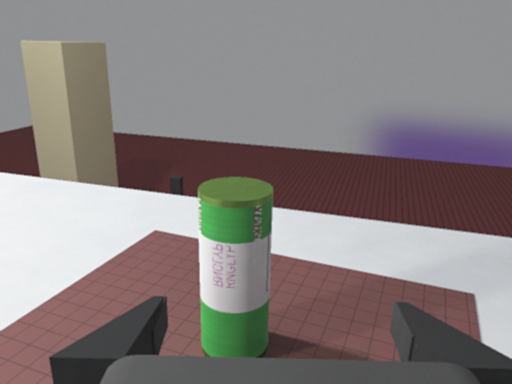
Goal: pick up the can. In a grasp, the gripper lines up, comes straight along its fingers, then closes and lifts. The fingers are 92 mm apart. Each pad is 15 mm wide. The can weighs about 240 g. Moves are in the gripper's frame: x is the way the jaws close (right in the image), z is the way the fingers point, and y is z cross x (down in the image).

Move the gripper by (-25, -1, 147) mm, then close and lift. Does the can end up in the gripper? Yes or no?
Yes
